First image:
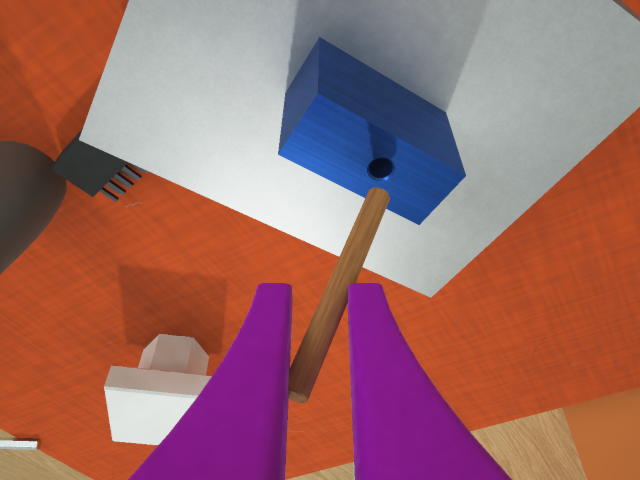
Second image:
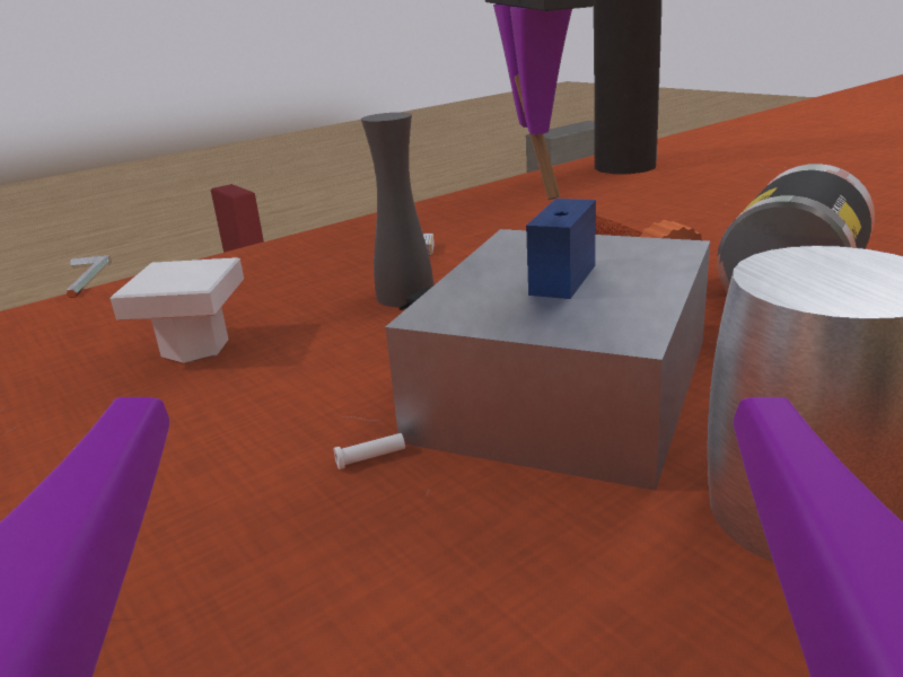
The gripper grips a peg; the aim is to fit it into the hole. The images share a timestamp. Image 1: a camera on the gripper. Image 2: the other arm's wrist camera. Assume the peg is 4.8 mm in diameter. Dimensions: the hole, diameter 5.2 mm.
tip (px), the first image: (379, 194)
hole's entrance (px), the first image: (381, 169)
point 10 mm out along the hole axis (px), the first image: (384, 197)
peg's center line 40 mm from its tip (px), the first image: (310, 357)
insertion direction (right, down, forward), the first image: [0.01, -0.67, 0.74]
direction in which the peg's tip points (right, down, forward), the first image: [0.36, -0.74, 0.57]
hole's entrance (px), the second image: (560, 213)
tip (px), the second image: (554, 198)
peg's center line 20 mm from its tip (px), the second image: (540, 147)
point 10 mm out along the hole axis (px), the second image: (560, 187)
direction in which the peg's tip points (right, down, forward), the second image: [0.28, 0.96, 0.09]
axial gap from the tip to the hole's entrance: 6.0 mm
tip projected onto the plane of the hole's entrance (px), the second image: (554, 213)
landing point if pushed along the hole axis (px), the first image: (377, 178)
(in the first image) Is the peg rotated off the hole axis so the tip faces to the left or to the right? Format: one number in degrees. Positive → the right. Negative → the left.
21.7
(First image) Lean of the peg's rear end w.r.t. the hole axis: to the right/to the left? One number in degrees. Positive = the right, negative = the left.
-21.7
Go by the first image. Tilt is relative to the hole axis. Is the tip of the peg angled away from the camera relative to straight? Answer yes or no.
no
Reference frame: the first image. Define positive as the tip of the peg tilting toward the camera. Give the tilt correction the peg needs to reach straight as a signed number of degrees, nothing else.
-6.9
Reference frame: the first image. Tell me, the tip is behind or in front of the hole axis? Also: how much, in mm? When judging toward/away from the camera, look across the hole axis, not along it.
behind, 2.2 mm
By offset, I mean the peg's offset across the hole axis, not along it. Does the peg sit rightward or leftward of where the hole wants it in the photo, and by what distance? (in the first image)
Leftward, 1.0 mm
